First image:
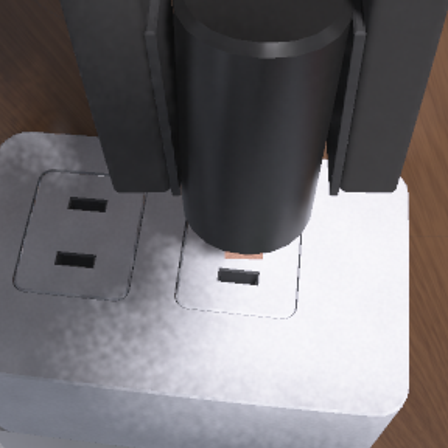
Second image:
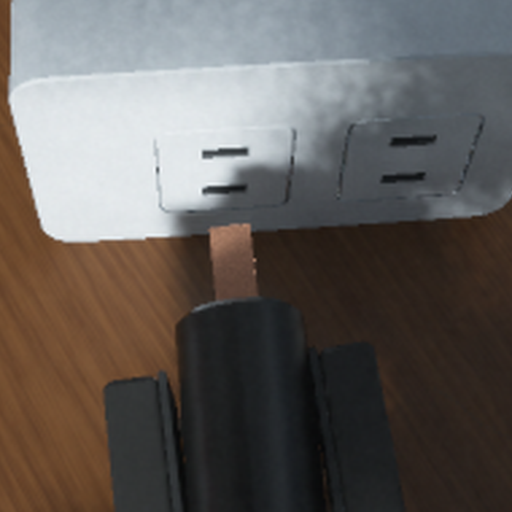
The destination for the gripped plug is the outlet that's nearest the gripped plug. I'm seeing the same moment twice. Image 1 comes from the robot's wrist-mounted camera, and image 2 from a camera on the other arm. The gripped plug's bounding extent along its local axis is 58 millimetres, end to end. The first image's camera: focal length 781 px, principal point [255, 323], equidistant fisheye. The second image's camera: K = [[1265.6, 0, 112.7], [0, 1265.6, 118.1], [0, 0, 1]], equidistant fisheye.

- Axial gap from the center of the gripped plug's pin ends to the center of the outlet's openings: 16 mm
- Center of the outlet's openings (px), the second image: [225, 171]
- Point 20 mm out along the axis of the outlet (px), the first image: [247, 189]

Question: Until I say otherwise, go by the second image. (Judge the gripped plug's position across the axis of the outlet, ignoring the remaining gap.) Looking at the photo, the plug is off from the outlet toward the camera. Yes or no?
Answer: Yes

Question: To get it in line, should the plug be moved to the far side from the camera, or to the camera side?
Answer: To the far side from the camera, 4 mm.

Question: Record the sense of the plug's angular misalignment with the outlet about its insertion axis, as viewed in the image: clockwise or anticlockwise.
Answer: anticlockwise

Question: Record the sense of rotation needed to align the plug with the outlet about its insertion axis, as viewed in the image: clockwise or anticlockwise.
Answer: clockwise
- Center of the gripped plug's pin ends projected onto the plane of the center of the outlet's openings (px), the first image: [239, 267]
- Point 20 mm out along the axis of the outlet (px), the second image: [233, 280]
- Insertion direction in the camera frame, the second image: [-0.03, -0.85, 0.52]
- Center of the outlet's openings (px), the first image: [241, 247]
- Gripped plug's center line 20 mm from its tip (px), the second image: [244, 361]
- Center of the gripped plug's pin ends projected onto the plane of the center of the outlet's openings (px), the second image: [225, 158]
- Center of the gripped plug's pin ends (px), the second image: [232, 244]
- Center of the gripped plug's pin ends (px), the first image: [243, 224]
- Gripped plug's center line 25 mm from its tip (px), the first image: [250, 133]
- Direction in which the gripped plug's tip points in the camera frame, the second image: [-0.05, -0.85, 0.52]

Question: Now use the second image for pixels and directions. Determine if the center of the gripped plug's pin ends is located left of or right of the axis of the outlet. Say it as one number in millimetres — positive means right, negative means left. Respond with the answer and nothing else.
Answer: 0

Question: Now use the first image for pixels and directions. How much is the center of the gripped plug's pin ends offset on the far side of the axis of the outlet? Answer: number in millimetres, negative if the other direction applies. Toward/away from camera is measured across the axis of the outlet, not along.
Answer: -4

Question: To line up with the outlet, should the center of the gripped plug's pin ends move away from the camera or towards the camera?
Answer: Away
